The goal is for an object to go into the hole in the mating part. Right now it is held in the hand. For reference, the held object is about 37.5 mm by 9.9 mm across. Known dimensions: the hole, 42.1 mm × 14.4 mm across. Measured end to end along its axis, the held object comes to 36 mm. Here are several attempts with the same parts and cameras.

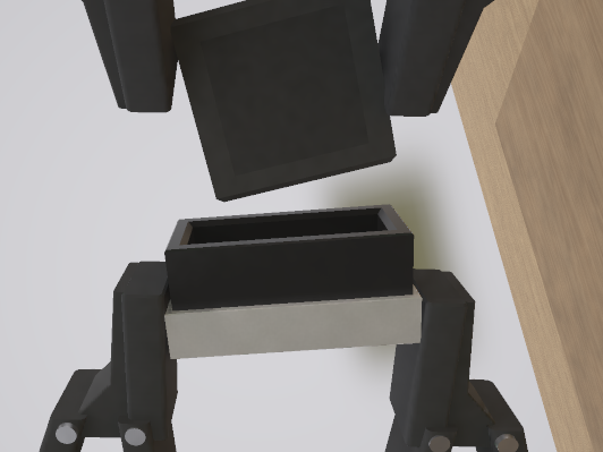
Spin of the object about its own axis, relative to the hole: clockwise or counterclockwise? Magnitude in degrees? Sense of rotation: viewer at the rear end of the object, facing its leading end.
0 degrees
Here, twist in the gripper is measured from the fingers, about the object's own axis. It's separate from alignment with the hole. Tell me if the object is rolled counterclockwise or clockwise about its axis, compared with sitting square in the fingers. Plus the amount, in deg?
0 degrees
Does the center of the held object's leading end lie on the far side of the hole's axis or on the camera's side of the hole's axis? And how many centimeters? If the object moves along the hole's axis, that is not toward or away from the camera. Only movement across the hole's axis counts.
far side, 0.14 cm
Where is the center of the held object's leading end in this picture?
(305,179)
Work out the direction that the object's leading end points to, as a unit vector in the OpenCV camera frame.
[0.24, 0.91, 0.33]

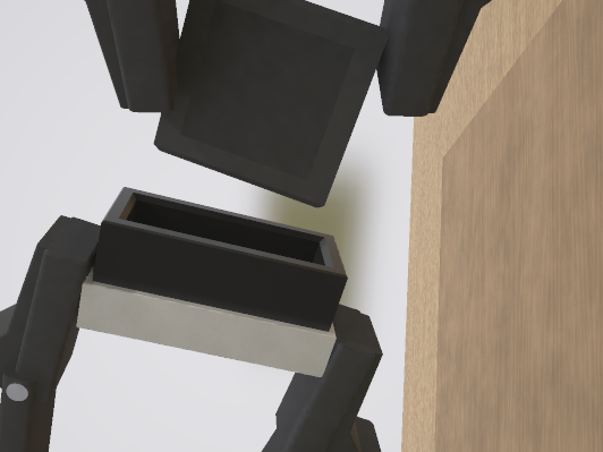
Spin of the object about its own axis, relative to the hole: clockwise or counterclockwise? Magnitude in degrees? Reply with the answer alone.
clockwise, 12 degrees
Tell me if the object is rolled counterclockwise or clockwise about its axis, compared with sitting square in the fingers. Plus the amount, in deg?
clockwise, 11 degrees
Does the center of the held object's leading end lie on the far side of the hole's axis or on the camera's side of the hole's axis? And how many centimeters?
far side, 0.49 cm
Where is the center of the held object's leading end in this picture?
(241,175)
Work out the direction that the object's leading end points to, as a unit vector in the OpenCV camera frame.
[-0.30, 0.87, 0.38]

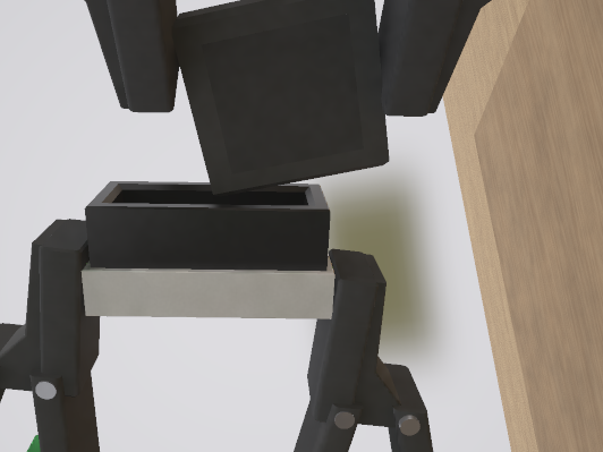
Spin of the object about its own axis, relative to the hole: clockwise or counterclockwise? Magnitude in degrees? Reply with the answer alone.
0 degrees
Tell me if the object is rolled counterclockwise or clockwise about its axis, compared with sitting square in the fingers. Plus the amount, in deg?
counterclockwise, 1 degree
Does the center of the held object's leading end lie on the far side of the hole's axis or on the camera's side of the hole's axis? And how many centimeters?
far side, 0.08 cm
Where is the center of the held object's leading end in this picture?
(299,174)
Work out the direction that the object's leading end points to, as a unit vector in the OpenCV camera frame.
[0.20, 0.84, 0.51]

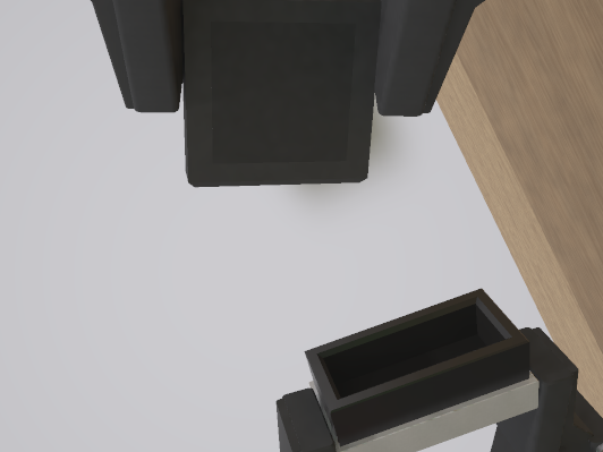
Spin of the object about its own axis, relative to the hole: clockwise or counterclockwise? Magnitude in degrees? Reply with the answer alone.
clockwise, 1 degree
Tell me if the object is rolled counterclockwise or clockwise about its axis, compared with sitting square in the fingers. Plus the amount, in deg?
counterclockwise, 9 degrees
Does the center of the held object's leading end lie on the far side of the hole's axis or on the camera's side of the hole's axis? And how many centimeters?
far side, 0.66 cm
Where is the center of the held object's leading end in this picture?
(275,180)
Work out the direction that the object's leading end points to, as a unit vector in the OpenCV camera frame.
[-0.01, 0.92, 0.38]
